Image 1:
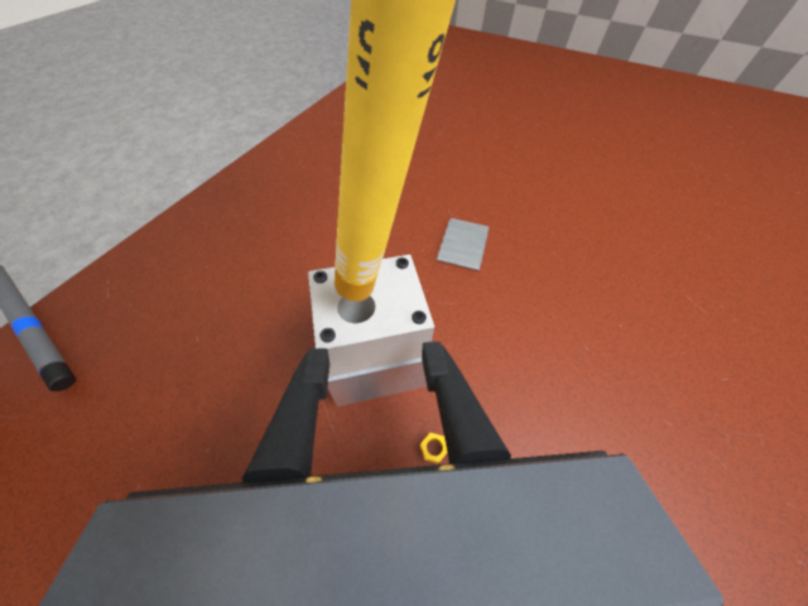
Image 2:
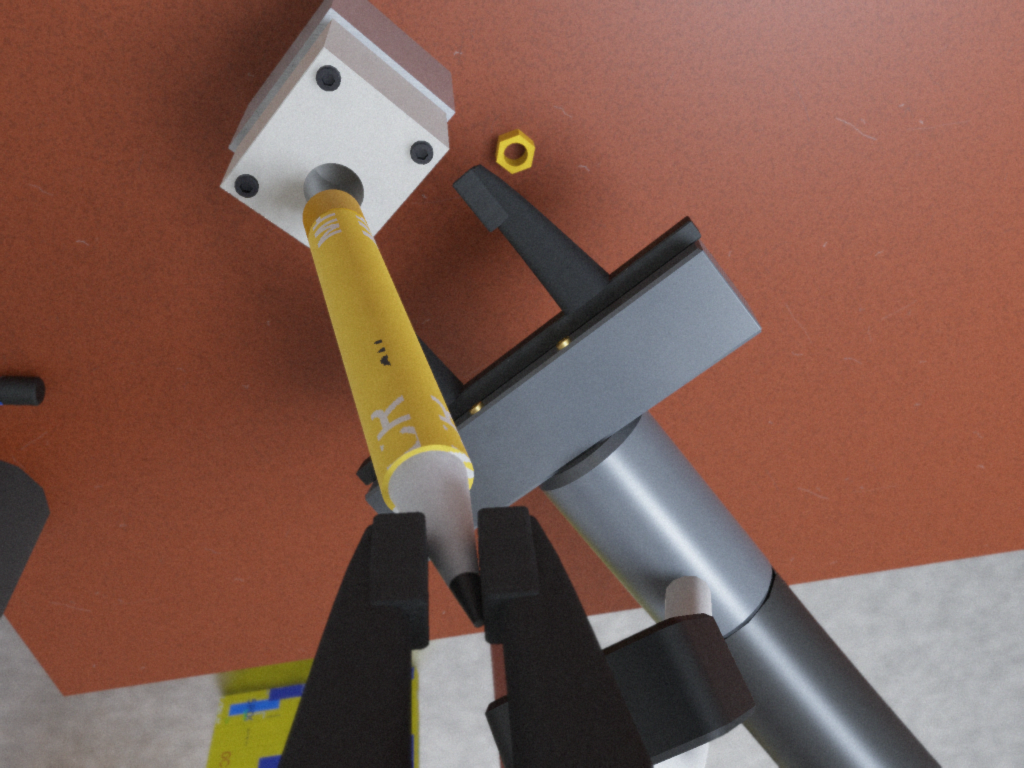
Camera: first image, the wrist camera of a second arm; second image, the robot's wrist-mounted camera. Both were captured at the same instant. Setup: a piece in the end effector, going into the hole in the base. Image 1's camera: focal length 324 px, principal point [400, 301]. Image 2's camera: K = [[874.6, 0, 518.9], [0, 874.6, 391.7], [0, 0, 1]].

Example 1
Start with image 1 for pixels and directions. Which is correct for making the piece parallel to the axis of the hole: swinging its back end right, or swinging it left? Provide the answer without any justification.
left
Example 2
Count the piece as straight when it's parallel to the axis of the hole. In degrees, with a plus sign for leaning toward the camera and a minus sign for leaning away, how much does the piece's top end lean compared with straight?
+8.5°
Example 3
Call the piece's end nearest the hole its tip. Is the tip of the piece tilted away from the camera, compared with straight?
Yes
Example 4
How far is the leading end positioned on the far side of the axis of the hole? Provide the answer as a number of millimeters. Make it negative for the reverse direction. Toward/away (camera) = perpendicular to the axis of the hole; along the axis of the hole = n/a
-0.4
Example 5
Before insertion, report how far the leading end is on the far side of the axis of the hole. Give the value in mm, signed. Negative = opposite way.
-0.4
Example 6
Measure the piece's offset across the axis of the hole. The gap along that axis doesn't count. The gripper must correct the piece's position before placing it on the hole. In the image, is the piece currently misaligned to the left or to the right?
To the right
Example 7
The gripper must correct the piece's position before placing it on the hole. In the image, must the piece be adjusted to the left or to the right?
To the left
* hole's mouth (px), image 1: [356, 307]
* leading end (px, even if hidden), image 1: [354, 284]
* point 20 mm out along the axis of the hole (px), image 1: [351, 279]
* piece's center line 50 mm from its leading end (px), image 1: [370, 191]
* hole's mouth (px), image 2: [334, 191]
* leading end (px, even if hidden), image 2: [331, 216]
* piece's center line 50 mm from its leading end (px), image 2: [363, 302]
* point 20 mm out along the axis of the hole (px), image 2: [328, 221]
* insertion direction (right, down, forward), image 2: [-0.09, -0.59, 0.80]
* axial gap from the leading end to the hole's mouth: 16.9 mm
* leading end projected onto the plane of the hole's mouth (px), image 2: [336, 190]
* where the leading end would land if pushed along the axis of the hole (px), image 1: [358, 307]
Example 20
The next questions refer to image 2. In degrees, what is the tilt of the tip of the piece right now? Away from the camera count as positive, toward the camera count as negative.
+4.6°
